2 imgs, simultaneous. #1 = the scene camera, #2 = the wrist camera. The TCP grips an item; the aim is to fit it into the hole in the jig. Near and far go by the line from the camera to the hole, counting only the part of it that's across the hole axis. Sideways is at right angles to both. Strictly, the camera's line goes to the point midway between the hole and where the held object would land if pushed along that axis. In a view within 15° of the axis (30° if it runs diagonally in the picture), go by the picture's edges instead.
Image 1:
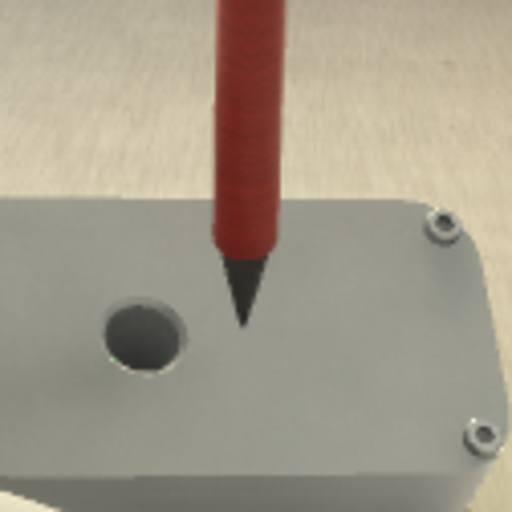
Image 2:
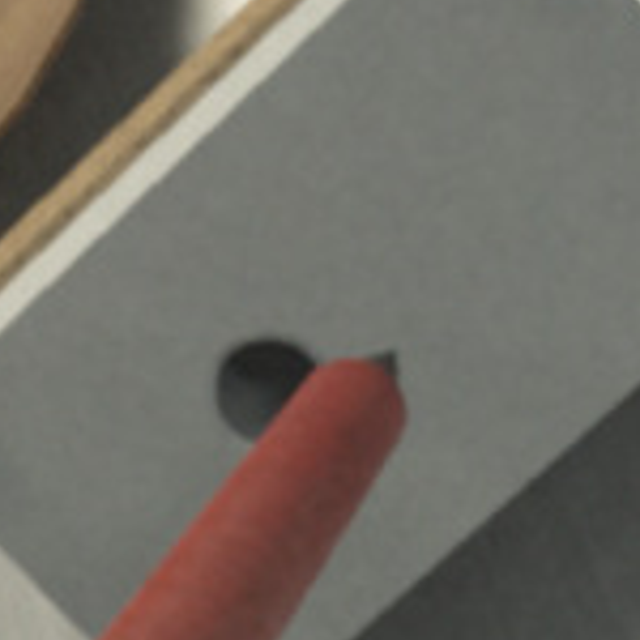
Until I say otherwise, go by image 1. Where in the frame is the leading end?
[242, 325]
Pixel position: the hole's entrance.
[143, 335]
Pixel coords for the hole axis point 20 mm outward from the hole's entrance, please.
[171, 266]
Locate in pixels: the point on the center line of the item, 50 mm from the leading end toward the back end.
[248, 102]
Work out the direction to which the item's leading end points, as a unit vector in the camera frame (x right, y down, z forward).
[0.02, 0.66, 0.75]
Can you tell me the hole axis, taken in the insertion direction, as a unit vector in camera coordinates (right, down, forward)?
[-0.18, 0.55, 0.82]
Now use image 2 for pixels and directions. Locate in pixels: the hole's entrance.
[270, 395]
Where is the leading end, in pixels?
[392, 354]
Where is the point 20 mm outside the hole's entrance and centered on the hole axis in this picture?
[278, 448]
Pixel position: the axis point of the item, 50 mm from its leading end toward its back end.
[287, 503]
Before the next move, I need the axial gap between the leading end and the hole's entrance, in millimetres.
8.6 mm
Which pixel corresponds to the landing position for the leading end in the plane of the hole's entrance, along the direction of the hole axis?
[384, 334]
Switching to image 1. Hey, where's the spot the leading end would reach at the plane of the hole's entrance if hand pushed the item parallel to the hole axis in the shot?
[230, 354]
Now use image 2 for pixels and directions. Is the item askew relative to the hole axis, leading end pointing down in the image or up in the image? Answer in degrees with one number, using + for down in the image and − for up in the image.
-1
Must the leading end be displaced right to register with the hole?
no
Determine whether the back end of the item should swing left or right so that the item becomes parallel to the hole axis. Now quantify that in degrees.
right, 14 degrees
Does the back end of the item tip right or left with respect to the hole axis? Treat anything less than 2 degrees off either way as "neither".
left
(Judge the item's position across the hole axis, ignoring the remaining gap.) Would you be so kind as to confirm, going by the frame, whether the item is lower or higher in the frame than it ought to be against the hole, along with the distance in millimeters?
Higher, 7.1 mm
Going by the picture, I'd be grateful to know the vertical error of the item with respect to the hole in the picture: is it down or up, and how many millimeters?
Up, 7.1 mm
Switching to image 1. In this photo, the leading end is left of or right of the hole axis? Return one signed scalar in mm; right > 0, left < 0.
13.1
